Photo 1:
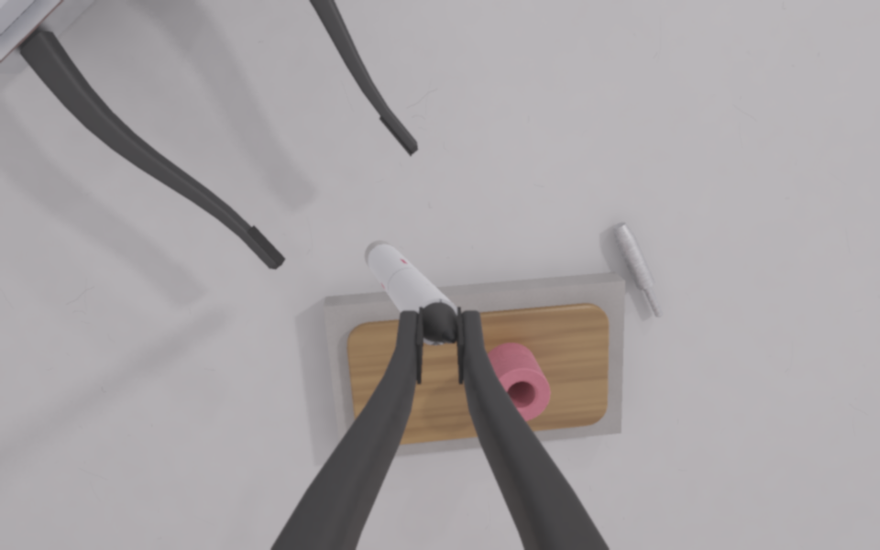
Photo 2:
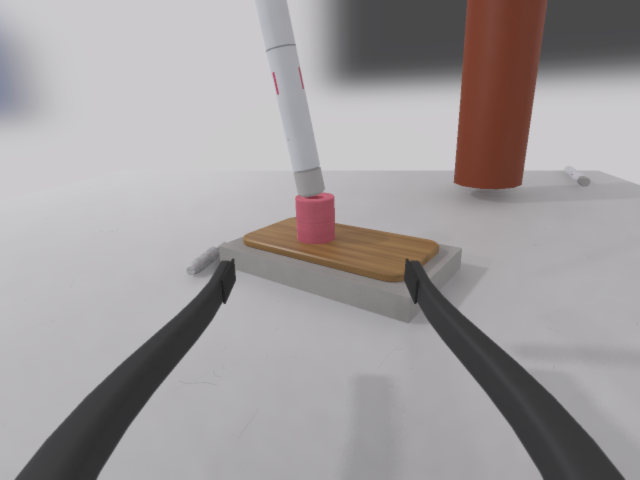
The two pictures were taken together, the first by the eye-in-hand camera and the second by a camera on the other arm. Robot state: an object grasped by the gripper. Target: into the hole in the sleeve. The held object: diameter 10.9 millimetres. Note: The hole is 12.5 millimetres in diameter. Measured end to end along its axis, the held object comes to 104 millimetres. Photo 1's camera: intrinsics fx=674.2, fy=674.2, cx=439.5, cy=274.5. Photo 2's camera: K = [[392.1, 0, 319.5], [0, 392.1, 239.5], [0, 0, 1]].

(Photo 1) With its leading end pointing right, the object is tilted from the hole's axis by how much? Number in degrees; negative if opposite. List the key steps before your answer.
Leading end at (379, 255)
50 mm back along its center line: (405, 285)
If it were straight, that would be at (380, 303)
The difference has a component of 29.2 px right
At about 3.58 px/mm, that's 29.2 / 3.58 = 8.2 mm
Its tail end leans asin(8.2 / 50) = 9° that way, so its leading end points left
So: -9

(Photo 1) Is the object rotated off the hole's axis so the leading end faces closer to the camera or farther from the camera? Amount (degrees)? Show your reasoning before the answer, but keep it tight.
If it were straight, the object would be seen about 16° from end-on
It's seen about 13° from end-on
Its tail end leans 16 - 13 = 3° closer to the camera, so its leading end points farther from the camera
So: Farther, 3 deg

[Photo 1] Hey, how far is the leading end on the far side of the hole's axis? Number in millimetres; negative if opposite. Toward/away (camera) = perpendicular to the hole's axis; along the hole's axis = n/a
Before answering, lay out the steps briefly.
Photo 1: leading end at (379, 255), hole at (521, 395)
Photo 2: leading end at (312, 193), hole at (314, 196)
Let g be the gap along the axis, d the offset away from photo 1's camera, and s the offset to the right in photo 1
s ≈ -36.2 mm
In photo 1 it looks -63.4 mm out along the axis: 0.5 g + 0.86 d + 0.11 s = -63.4
In photo 2 it looks 1.0 mm out along the axis: 0.97 g + 0.2 d + 0.09 s = 1.0
Solving: g = 21.2 mm, d = -81.4 mm
So: -81.4

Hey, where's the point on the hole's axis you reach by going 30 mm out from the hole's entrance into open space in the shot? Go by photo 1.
(537, 433)

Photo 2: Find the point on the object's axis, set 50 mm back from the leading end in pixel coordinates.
(282, 58)

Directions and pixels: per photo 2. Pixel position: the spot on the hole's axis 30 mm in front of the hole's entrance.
(313, 147)

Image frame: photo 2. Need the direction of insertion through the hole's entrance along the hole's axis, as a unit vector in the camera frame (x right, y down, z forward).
[0.03, 0.94, 0.33]

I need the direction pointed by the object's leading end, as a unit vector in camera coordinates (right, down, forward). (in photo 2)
[0.20, 0.93, 0.31]

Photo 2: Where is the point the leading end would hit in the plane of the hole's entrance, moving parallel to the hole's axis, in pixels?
(313, 244)

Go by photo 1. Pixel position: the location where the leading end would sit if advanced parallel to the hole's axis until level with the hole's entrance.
(379, 239)
